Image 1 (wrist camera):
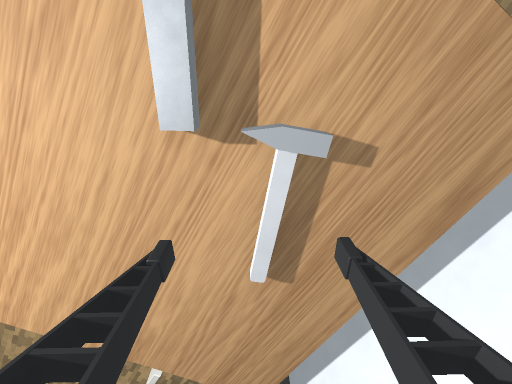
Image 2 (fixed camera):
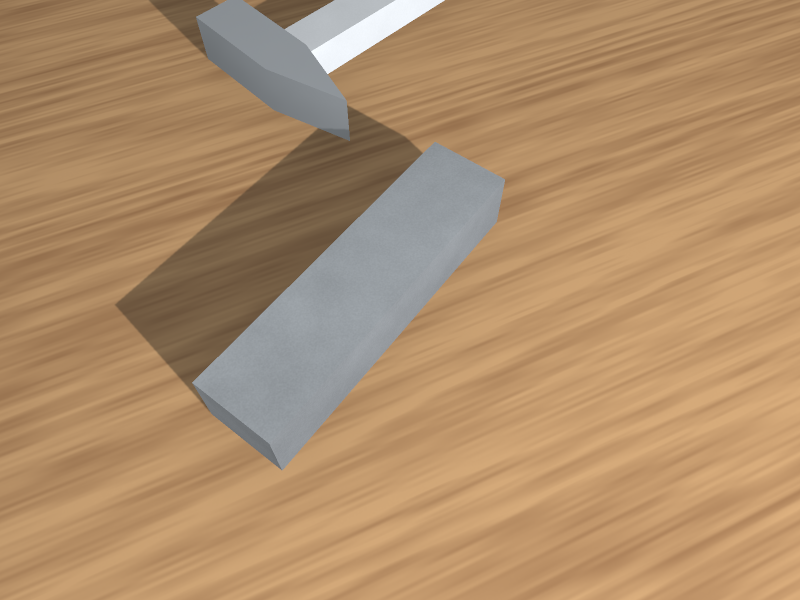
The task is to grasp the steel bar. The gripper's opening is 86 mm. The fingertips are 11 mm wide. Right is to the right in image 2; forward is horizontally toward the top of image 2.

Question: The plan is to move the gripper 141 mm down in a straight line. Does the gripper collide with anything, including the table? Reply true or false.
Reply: false
